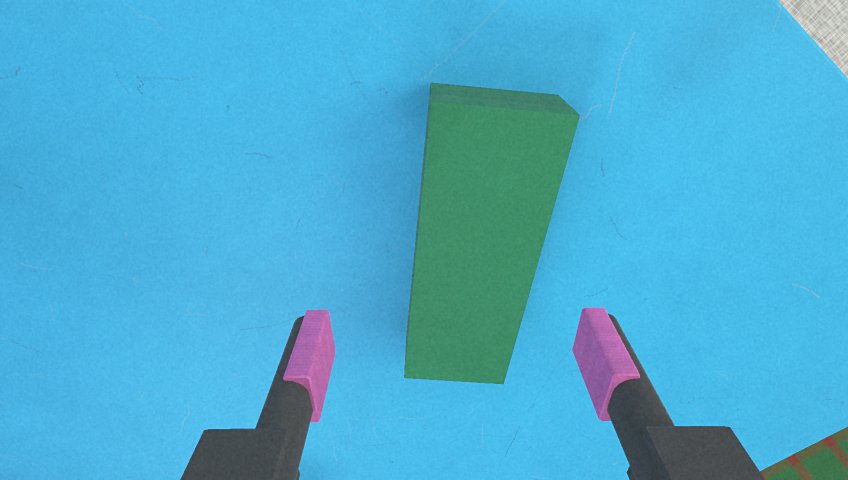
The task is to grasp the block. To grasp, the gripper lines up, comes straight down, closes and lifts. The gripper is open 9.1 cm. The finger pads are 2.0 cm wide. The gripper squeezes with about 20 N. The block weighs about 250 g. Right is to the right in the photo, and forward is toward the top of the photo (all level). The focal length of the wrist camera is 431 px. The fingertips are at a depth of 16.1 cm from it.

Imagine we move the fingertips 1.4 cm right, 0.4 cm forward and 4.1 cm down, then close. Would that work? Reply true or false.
false

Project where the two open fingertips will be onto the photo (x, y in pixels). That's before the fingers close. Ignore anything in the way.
[380, 259] and [582, 258]
